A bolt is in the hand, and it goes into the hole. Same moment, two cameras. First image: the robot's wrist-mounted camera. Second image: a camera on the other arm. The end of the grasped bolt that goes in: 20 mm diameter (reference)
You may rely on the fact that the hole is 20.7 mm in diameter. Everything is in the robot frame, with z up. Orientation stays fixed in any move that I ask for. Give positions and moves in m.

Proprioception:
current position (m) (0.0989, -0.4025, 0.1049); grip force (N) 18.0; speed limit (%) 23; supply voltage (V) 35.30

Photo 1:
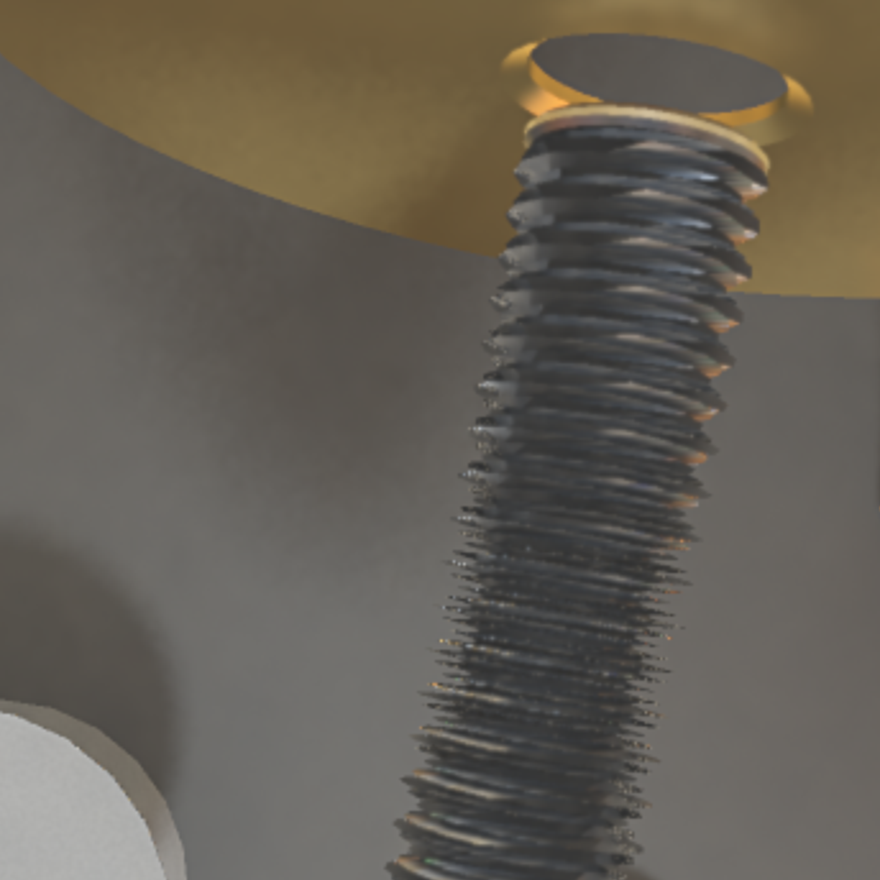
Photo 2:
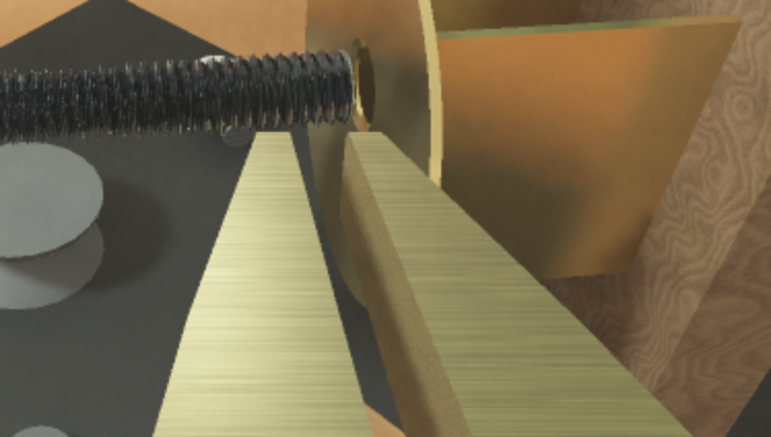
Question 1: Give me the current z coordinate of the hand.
0.1049 m
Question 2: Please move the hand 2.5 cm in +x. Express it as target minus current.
(0.0250, 0.0000, 0.0000)
